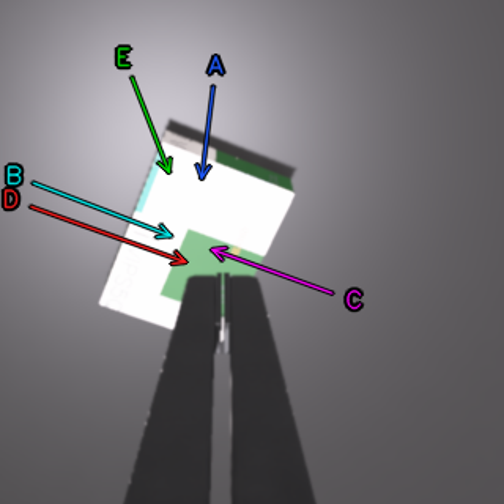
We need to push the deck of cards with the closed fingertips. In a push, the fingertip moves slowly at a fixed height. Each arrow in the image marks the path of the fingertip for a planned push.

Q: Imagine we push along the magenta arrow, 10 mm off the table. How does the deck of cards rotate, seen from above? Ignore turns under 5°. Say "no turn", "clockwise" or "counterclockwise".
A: no turn

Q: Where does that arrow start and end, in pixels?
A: From [332, 293] to [212, 249]
